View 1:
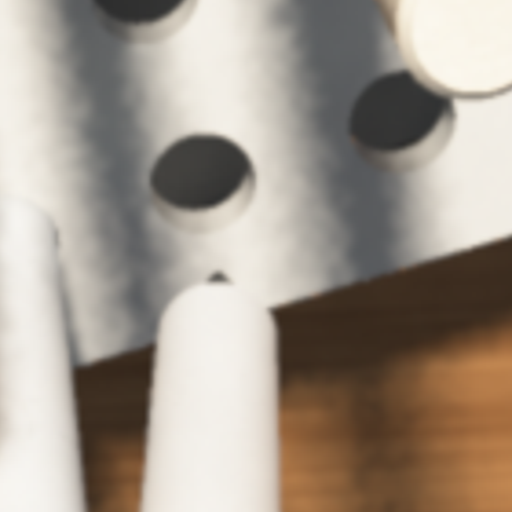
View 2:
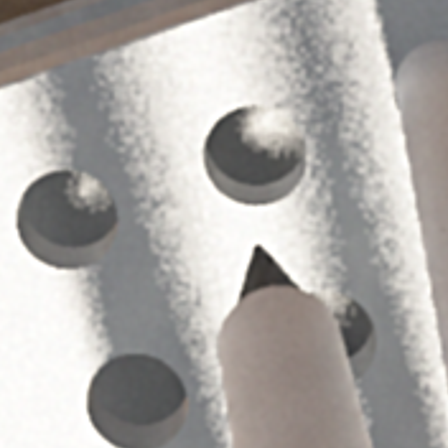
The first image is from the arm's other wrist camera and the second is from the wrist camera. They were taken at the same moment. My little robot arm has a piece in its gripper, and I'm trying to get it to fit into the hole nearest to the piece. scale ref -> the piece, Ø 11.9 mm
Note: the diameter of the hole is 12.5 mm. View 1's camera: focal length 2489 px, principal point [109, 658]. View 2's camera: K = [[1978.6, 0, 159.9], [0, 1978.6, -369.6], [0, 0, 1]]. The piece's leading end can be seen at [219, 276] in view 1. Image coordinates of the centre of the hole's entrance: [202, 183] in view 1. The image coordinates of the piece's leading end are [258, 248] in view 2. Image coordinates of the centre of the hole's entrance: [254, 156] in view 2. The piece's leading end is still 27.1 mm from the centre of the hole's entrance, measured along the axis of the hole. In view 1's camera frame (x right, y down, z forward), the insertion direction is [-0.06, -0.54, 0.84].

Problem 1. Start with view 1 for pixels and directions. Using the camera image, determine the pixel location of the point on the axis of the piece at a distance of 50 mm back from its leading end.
[212, 458]
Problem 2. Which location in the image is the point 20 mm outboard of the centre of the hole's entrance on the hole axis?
[219, 252]
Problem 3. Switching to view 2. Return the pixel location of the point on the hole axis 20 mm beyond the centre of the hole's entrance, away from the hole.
[252, 220]
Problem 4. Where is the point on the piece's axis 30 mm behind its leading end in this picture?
[292, 405]
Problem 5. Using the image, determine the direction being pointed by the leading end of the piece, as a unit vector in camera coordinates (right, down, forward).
[-0.05, -0.17, 0.98]
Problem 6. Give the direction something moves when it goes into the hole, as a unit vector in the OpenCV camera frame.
[0.06, -0.09, 0.99]
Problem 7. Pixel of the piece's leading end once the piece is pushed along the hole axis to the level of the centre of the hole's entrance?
[261, 158]
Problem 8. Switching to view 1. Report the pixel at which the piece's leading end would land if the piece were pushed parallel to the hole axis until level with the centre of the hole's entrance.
[196, 181]
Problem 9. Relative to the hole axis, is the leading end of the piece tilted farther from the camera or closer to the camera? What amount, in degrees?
Farther, 6°
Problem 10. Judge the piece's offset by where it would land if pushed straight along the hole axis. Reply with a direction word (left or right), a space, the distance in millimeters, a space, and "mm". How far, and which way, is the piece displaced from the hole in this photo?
left 0.6 mm
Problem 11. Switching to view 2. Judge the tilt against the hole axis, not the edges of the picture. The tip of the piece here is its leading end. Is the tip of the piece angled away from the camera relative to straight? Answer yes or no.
no
